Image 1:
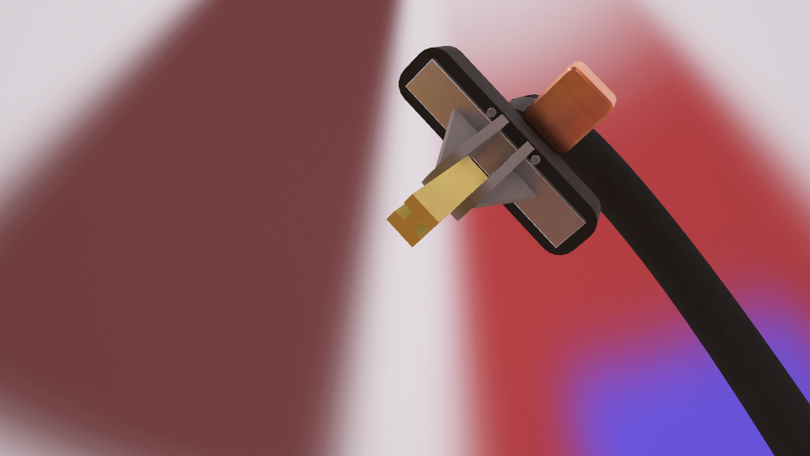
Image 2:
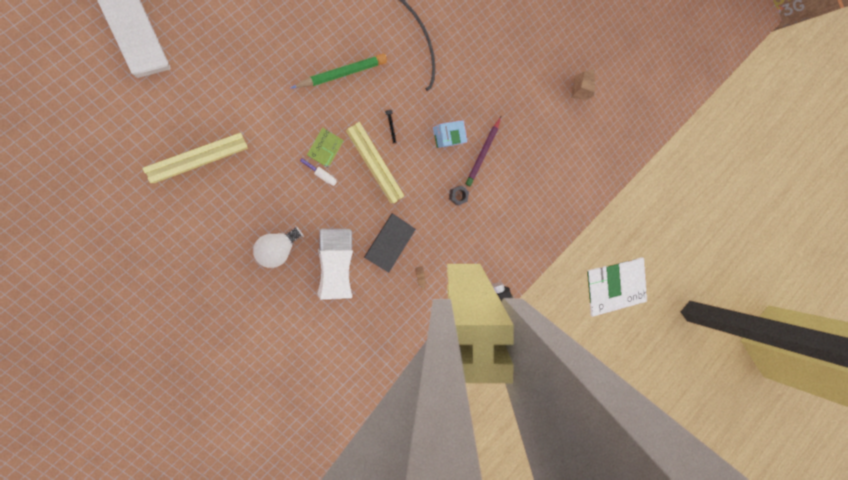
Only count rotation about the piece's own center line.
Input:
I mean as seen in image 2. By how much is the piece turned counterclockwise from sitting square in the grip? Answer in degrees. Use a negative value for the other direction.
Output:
0

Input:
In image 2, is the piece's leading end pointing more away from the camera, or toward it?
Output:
away
